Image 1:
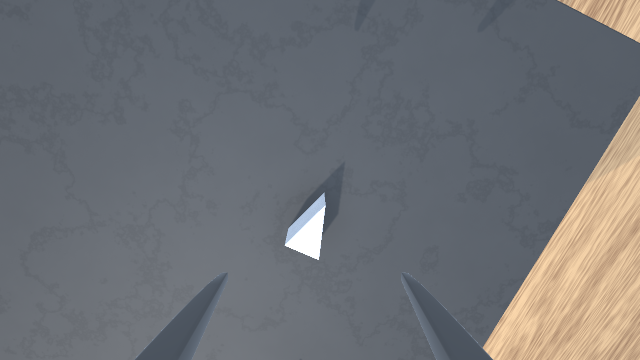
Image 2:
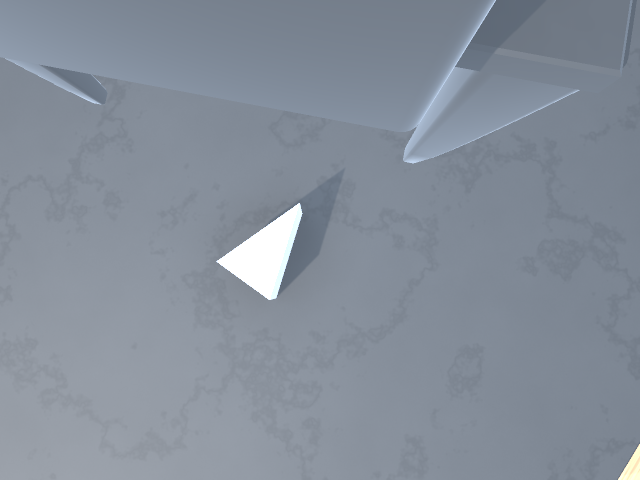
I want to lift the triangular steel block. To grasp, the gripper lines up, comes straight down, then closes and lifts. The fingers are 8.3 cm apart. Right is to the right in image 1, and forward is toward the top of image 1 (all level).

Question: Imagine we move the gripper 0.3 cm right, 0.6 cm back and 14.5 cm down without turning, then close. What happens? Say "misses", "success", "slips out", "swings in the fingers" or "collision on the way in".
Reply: success

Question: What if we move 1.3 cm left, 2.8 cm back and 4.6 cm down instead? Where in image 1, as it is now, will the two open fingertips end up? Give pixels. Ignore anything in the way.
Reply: (229, 278) and (360, 278)

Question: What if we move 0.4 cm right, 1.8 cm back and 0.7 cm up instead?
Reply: (236, 316) and (411, 316)
